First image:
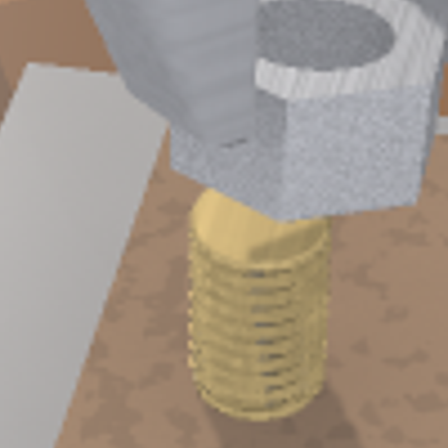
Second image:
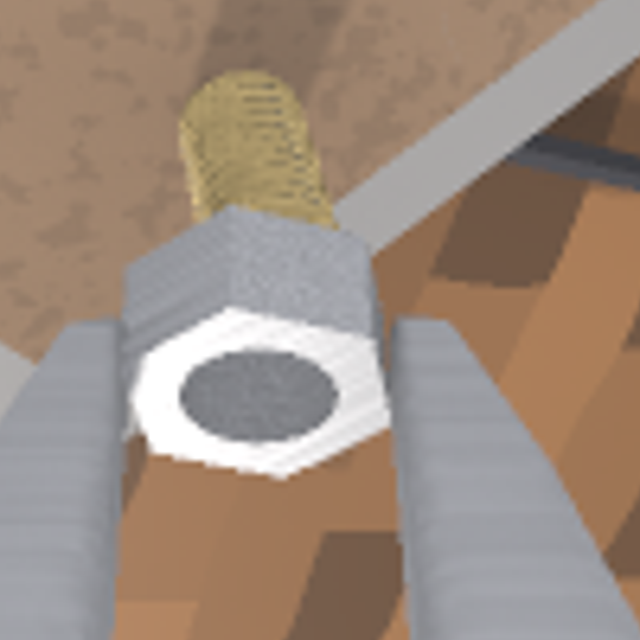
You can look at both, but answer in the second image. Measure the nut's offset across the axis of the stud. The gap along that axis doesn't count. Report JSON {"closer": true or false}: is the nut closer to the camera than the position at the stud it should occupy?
{"closer": true}
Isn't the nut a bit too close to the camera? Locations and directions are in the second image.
Yes
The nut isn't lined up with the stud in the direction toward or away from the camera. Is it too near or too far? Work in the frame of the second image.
Too near
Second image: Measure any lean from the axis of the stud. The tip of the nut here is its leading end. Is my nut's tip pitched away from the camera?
No.
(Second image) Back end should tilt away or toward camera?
toward
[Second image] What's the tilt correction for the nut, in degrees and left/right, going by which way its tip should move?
10.0° left
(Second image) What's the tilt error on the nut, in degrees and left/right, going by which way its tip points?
10.0° right
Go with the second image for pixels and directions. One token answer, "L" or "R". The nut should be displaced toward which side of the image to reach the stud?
R
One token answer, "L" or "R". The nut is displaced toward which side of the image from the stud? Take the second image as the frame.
L
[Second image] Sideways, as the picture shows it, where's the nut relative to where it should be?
Too far left
